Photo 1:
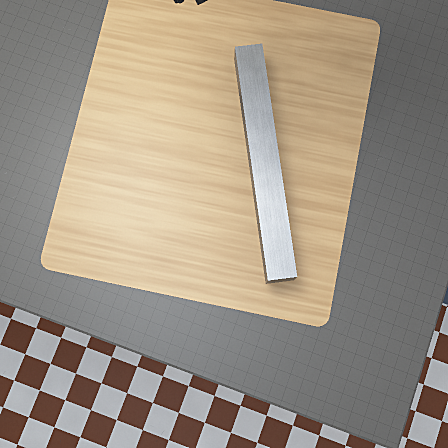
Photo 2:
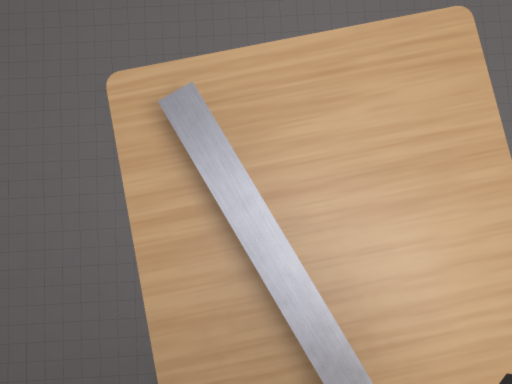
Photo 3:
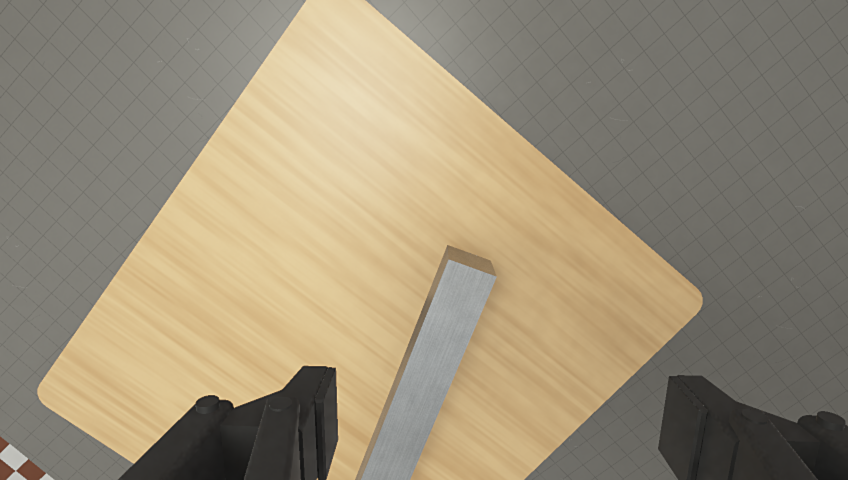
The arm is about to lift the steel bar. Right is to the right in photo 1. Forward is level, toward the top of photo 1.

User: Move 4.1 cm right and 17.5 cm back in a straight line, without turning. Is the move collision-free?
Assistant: Yes
